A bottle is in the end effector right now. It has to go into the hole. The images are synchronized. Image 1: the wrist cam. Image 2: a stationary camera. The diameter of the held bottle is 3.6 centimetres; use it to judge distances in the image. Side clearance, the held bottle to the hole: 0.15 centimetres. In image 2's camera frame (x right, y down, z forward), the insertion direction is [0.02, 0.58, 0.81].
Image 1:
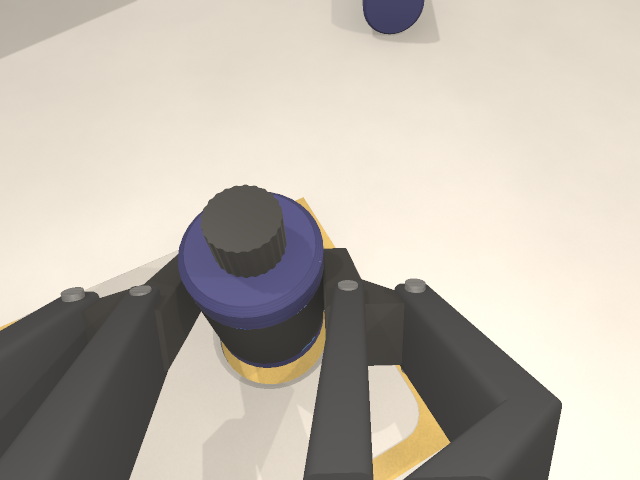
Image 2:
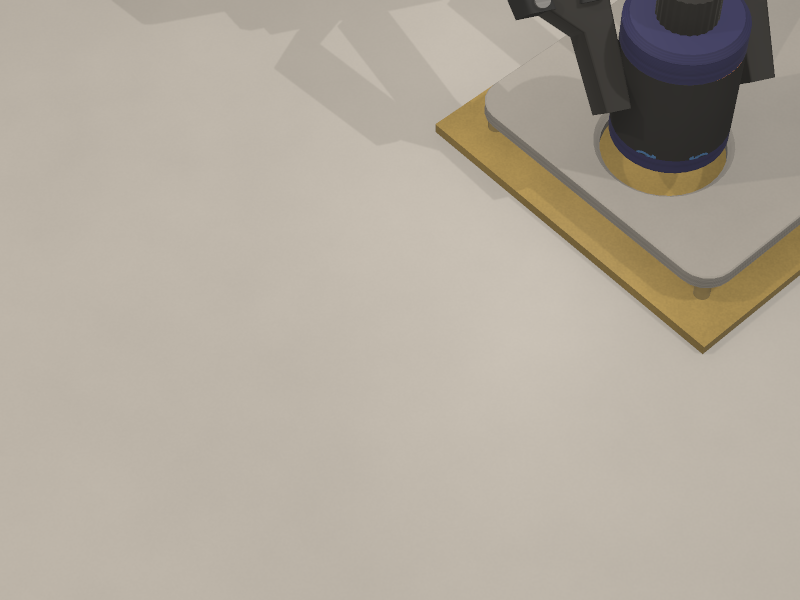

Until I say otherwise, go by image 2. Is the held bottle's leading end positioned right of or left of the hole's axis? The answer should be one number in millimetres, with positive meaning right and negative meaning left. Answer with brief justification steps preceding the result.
Leading end at (667, 131), hole at (664, 142)
Gap along the axis ≈ 6.2 mm
Pushed straight in, it lands at (665, 145)
Its miss has a component of 2.1 px right
Scale that way ≈ 3.32 px/mm
Offset = 2.1 / 3.32 = 0.6 mm
=> +0.6
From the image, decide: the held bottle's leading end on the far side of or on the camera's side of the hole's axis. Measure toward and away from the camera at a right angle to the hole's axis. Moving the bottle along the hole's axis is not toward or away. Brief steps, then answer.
Image 2: leading end at (667, 131), hole at (664, 142)
Image 1: leading end at (271, 316), hole at (273, 326)
Let g be the gap along the axis, d the offset away from image 2's camera, and s the offset to the right in image 2
s ≈ 0.6 mm
In image 2 it looks 3.2 mm out along the axis: 0.67 g + 0.75 d = 3.2
In image 1 it looks 3.4 mm out along the axis: 0.35 g - 0.66 d + 0.66 s = 3.4
Solving: g = 6.2 mm, d = -1.3 mm
=> camera's side
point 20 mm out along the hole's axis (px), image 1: (266, 305)
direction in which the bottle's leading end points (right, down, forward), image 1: [0.01, 0.51, 0.86]
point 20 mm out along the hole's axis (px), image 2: (671, 97)
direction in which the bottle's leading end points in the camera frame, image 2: [0.02, 0.58, 0.81]
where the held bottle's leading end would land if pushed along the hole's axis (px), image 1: (273, 322)
